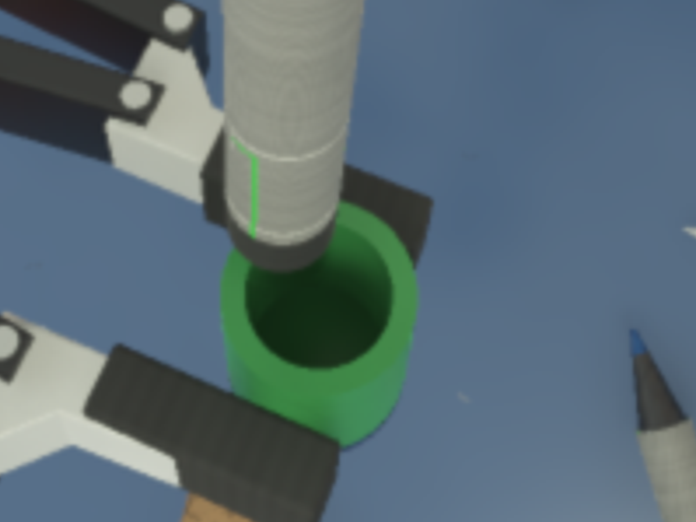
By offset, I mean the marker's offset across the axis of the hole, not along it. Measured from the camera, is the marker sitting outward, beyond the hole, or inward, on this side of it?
Outward

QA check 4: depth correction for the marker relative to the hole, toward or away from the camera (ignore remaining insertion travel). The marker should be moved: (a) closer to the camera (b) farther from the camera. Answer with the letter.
a

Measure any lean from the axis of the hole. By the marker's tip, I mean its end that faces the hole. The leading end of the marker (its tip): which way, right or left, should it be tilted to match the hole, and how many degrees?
Right, 2°

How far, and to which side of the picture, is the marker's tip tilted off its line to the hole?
2° to the left

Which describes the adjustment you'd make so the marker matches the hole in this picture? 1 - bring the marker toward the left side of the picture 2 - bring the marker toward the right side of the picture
2

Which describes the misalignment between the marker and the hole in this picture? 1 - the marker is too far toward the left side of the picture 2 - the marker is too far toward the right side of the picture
1
